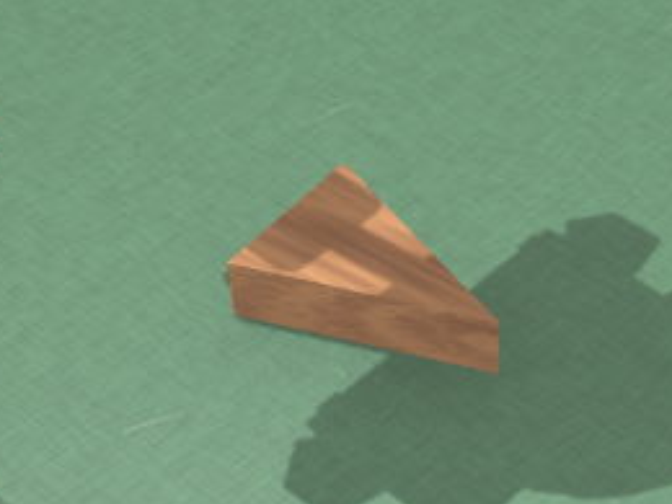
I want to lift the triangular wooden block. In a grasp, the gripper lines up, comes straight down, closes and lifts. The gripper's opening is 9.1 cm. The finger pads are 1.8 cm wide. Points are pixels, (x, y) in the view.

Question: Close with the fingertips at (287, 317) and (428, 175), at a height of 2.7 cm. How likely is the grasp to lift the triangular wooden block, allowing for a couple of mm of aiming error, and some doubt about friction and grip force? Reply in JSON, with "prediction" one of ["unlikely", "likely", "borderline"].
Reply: {"prediction": "borderline"}
